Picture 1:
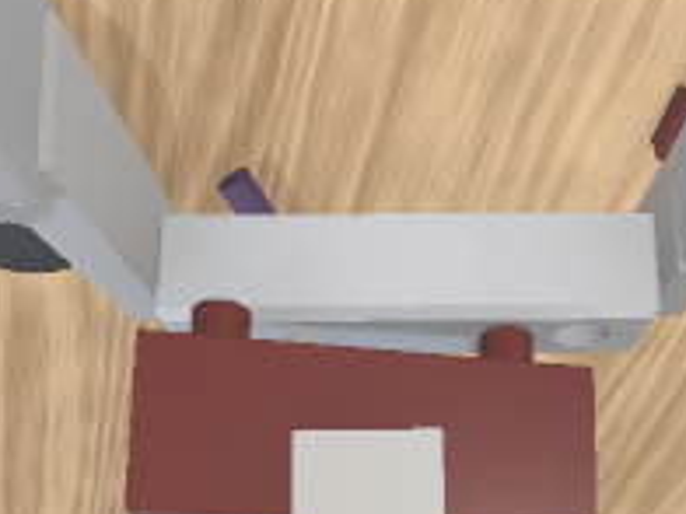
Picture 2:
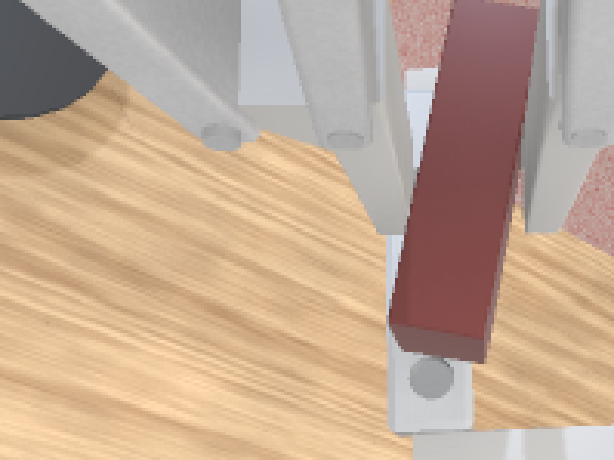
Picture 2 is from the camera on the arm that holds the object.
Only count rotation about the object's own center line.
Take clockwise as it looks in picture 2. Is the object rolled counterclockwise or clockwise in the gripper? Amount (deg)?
11.3° clockwise
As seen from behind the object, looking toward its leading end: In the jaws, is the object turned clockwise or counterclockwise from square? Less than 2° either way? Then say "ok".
clockwise
